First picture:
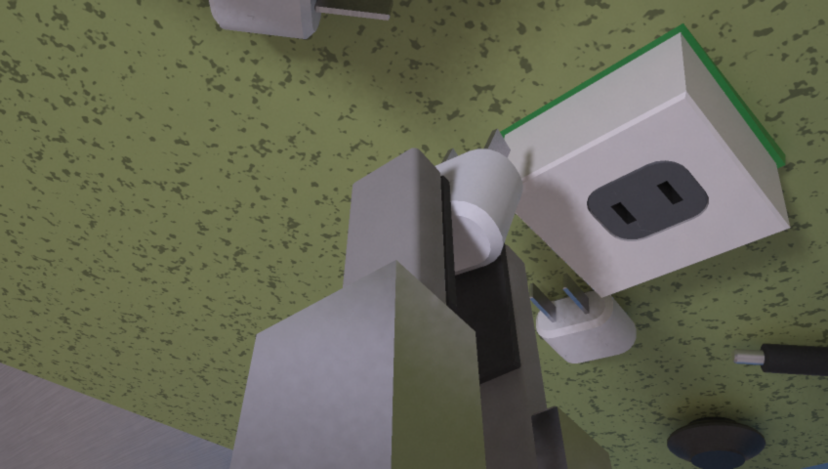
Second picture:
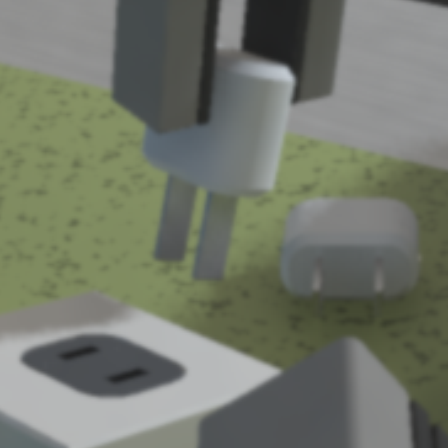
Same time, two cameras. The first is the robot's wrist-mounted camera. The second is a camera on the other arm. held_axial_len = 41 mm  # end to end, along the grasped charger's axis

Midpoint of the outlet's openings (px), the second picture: [102, 364]
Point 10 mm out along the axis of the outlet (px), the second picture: [103, 307]
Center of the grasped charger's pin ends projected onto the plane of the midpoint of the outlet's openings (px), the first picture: [480, 142]
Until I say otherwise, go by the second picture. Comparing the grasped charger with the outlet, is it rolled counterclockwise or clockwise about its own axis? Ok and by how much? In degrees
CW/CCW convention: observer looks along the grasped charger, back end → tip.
Clockwise, 7°
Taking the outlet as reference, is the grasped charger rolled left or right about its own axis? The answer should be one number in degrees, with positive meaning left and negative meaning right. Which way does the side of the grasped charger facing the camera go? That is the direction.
7
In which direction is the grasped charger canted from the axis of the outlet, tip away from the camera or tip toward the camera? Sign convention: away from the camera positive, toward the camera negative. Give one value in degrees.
-6
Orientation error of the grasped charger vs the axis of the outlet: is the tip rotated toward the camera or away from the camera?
Toward
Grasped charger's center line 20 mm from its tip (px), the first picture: [457, 194]
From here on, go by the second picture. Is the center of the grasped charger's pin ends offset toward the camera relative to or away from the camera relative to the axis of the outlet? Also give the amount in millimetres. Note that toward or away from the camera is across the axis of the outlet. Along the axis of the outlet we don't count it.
Away, 41.5 mm
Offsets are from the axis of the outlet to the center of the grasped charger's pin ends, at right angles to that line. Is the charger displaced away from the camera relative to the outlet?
Yes
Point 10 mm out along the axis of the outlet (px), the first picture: [647, 232]
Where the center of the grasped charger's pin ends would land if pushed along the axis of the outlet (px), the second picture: [186, 284]
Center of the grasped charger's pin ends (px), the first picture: [479, 149]
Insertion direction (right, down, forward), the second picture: [-0.06, 0.90, 0.43]
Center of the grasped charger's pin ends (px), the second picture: [187, 270]
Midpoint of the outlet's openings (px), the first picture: [646, 203]
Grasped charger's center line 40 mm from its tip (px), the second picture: [227, 58]
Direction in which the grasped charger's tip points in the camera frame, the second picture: [-0.20, 0.93, 0.31]
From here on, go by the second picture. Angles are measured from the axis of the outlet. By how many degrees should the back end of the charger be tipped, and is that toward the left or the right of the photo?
9°, toward the left.
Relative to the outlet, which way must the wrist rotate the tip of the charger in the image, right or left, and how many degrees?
Right, 9 degrees
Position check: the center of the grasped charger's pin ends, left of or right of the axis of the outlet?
Right
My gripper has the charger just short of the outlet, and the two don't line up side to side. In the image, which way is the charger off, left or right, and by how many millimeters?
Right, 14.6 mm
